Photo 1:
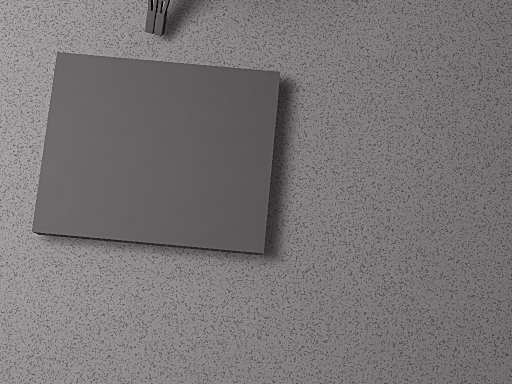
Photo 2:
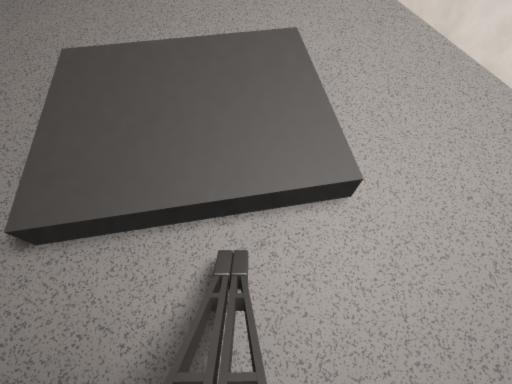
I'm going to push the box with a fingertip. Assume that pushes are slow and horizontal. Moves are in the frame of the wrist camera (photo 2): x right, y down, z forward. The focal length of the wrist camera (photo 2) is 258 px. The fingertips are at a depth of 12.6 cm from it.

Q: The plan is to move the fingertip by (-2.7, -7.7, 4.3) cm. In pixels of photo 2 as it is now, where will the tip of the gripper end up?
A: (197, 122)

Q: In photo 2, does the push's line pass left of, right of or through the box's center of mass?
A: Through it

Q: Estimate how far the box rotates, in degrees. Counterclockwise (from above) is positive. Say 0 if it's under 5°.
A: 0

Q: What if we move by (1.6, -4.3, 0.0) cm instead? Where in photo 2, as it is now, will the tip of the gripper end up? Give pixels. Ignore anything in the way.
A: (266, 169)

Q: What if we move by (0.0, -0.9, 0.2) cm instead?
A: (233, 238)
